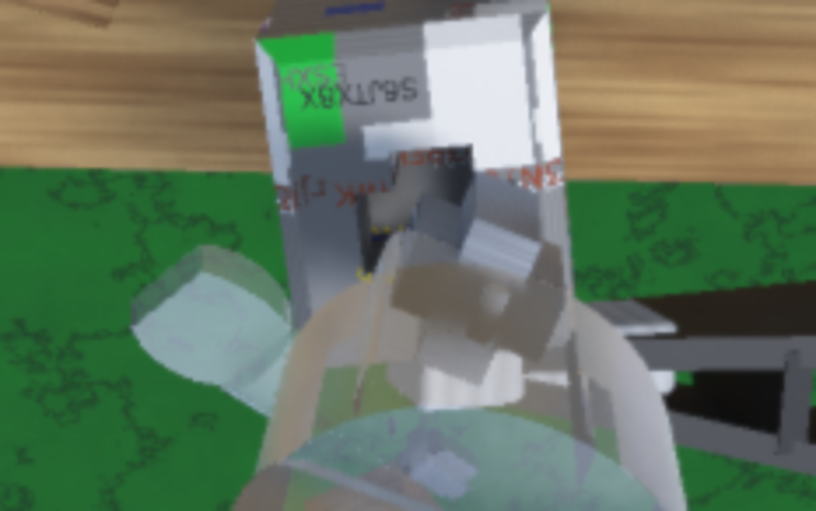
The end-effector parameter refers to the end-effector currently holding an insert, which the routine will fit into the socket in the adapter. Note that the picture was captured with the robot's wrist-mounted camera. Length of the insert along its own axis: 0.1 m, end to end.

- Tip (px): [479, 247]
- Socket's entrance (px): [439, 227]
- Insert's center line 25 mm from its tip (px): [477, 339]
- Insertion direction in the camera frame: [0.01, -0.38, 0.93]
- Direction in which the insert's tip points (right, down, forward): [0.00, -0.38, 0.93]
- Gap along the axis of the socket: 10 mm
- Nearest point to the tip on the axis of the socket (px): [435, 259]
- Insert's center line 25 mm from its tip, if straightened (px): [473, 340]
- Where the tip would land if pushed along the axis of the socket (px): [481, 215]

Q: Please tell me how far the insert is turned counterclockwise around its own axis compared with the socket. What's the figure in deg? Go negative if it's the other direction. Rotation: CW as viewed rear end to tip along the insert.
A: -27.9

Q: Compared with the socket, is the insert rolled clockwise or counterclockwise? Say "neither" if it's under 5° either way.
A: Clockwise

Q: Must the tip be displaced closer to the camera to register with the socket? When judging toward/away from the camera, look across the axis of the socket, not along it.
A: No

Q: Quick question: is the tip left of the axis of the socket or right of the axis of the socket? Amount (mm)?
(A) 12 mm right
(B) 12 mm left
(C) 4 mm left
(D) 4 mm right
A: D

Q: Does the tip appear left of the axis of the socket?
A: No

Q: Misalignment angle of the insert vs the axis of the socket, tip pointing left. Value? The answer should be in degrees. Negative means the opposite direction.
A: 0.6
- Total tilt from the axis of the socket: 0.7°
